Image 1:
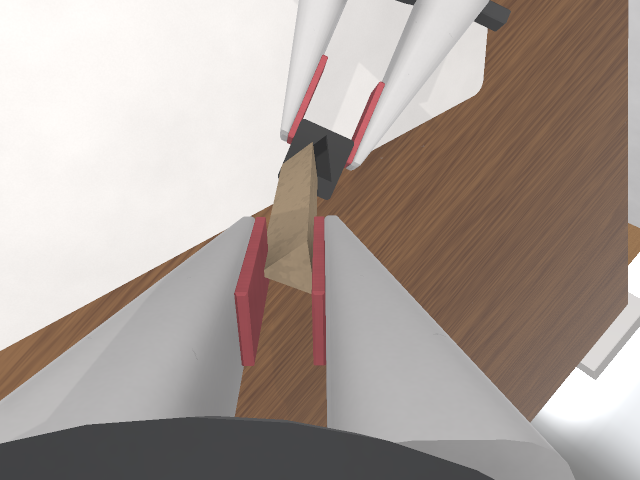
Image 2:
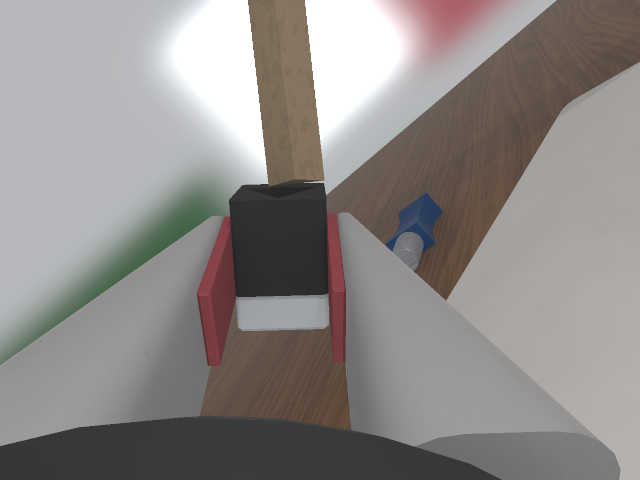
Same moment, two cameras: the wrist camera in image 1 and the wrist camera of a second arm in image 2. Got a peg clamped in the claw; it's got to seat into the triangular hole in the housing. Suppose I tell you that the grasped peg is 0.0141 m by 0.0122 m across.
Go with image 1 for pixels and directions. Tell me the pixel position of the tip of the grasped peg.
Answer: (304, 161)
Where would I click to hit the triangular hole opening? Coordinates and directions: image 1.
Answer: (315, 160)
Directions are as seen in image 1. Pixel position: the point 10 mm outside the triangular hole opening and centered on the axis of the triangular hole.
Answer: (315, 162)
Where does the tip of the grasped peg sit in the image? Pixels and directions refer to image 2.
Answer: (296, 182)
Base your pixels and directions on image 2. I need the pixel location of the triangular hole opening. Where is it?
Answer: (280, 191)
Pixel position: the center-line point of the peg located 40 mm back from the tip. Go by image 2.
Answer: (277, 16)
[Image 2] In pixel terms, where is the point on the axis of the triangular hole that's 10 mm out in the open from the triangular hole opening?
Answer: (278, 148)
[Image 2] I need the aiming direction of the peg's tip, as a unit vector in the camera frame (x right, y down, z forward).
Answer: [0.11, 0.99, 0.03]
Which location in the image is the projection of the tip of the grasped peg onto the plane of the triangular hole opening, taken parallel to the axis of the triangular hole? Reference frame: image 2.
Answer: (296, 189)
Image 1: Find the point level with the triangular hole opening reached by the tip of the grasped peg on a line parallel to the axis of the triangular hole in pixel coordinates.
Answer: (304, 161)
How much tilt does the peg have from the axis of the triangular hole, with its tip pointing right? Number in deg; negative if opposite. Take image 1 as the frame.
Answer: 0.8
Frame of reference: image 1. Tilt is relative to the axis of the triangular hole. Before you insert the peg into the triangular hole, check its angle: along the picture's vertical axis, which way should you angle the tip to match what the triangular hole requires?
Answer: Down
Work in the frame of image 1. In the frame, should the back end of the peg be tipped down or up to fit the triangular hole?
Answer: up
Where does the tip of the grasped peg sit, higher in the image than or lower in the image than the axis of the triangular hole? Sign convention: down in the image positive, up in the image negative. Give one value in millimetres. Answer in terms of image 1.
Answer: 0.5
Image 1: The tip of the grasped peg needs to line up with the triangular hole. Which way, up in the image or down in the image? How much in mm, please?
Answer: up, 0.5 mm
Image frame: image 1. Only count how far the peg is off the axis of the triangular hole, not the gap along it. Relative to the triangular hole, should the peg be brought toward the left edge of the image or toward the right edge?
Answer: It should be brought toward the right edge.
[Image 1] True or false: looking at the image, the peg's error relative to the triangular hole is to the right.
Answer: False
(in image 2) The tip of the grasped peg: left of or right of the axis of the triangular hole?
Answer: right
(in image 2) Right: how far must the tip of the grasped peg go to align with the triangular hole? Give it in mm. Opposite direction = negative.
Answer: -3.8
